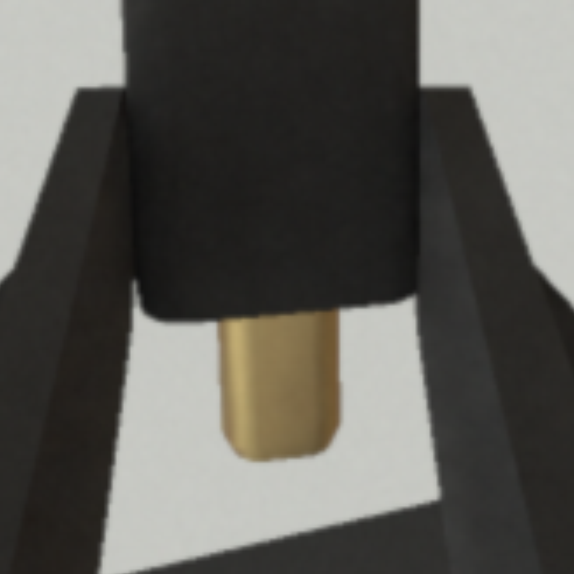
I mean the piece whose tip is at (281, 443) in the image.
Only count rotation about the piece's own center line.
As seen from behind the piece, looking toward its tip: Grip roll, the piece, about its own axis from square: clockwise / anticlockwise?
anticlockwise
